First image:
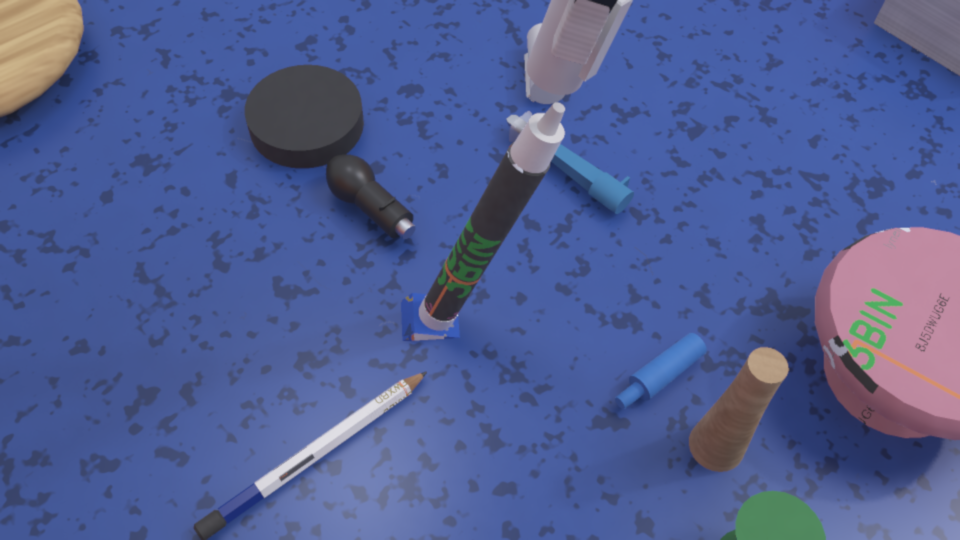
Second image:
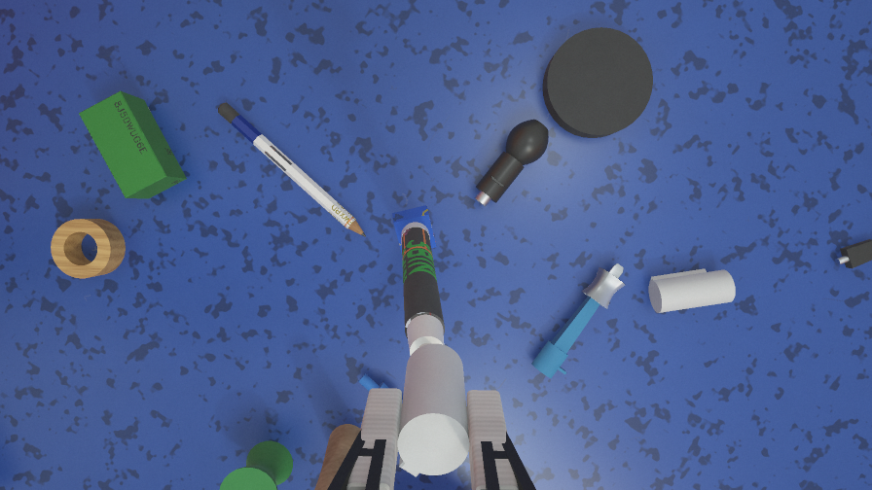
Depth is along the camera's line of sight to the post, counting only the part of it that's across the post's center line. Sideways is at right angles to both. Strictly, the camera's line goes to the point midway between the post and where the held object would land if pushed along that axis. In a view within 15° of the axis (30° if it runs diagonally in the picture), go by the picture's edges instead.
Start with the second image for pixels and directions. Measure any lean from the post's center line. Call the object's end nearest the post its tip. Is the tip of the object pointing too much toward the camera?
No
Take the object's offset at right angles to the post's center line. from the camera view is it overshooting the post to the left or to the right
to the right
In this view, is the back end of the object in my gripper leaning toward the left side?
Yes
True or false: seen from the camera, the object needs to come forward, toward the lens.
False
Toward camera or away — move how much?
6.1 mm away from the camera.
